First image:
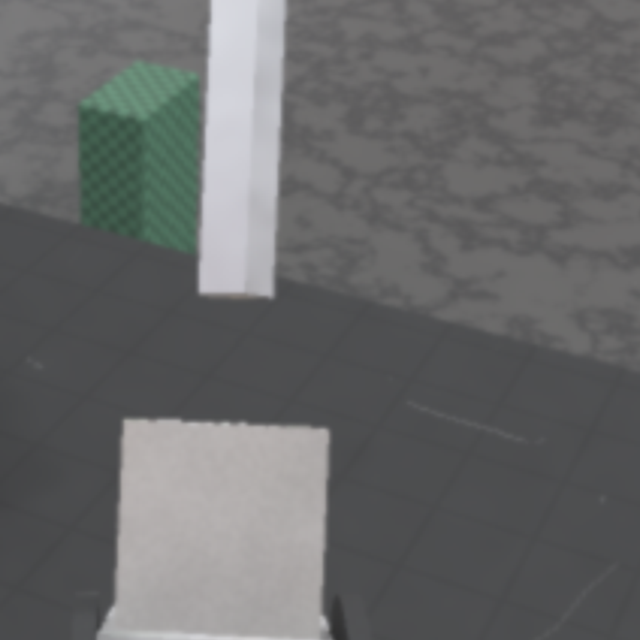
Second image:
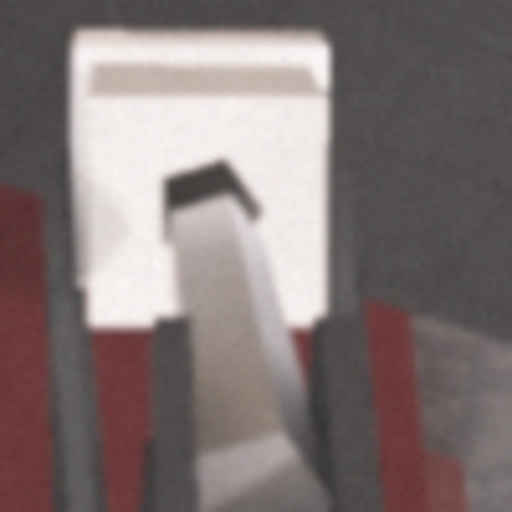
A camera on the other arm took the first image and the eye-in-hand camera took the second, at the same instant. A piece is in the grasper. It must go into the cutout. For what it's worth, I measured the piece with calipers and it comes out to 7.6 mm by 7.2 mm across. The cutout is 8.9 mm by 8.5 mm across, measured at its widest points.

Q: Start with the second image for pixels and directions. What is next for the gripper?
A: It's lined up and straight, so slide it straight in.
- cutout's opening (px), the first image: (226, 424)
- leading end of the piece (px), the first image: (231, 295)
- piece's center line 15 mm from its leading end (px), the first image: (238, 143)
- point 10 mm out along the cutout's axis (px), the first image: (230, 322)
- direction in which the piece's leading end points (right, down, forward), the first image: [-0.05, 1.00, -0.03]
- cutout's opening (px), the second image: (207, 211)
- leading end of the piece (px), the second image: (213, 244)
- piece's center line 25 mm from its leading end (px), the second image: (226, 322)
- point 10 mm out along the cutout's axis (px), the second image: (211, 236)
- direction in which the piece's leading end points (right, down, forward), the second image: [-0.02, -0.10, 0.99]
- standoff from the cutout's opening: 12.7 mm
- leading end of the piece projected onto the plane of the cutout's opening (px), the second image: (207, 211)
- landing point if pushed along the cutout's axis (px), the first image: (226, 424)
